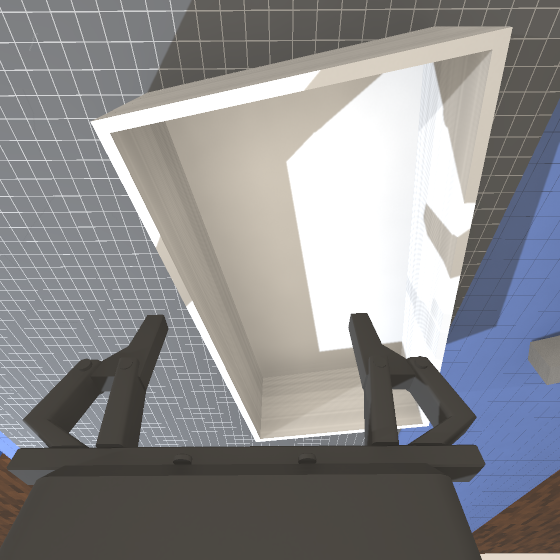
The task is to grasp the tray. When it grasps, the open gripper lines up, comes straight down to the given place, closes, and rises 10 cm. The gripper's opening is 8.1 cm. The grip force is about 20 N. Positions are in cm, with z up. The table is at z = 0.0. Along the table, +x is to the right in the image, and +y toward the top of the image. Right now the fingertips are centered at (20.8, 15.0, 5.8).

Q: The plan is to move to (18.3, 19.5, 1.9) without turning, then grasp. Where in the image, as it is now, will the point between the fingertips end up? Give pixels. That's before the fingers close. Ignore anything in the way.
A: (202, 189)

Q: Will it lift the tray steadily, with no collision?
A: Yes
